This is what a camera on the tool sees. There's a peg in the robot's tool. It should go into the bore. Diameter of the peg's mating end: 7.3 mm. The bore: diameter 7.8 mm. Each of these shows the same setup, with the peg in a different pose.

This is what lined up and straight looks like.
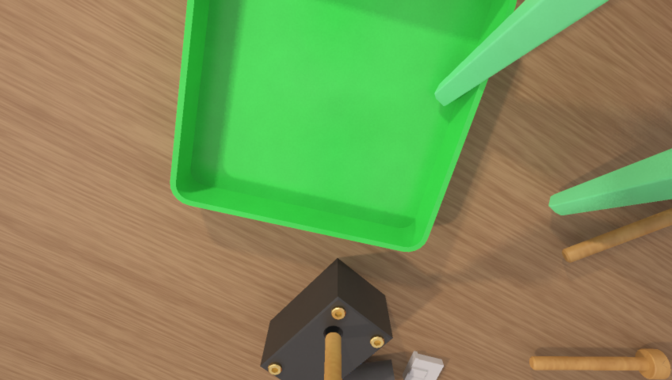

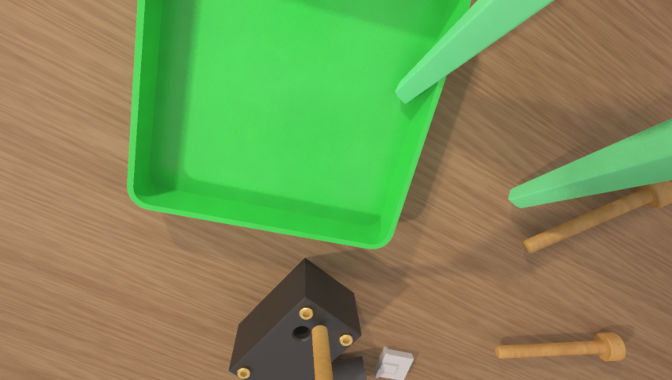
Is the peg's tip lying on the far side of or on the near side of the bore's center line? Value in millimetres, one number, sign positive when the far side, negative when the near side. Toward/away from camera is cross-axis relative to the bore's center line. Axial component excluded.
-4.3
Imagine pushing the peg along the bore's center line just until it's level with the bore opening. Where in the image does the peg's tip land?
[319, 325]
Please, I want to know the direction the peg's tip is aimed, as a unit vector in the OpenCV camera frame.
[-0.11, -0.47, 0.88]

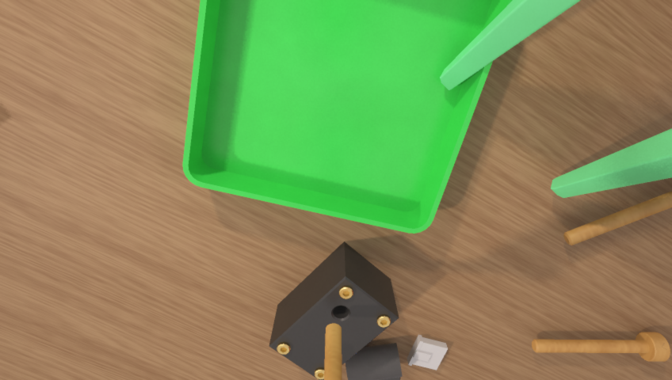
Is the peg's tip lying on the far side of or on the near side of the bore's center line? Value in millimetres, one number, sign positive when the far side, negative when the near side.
-0.2
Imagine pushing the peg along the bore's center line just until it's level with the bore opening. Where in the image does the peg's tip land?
[333, 312]
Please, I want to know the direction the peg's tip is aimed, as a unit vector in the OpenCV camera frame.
[0.00, -0.49, 0.87]

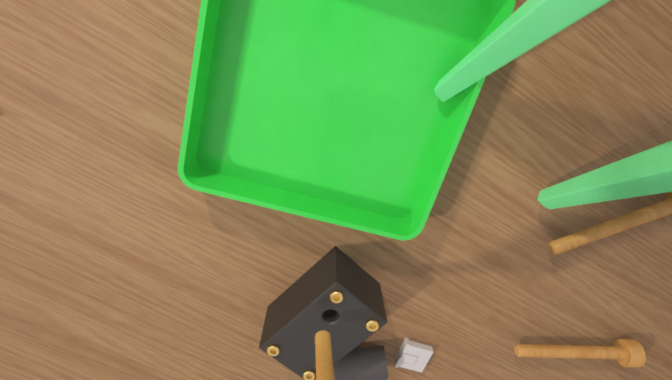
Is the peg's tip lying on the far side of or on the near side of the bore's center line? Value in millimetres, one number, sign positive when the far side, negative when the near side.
0.3
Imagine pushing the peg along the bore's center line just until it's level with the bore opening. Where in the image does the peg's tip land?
[323, 317]
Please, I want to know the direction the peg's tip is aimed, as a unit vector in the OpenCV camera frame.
[-0.07, -0.40, 0.91]
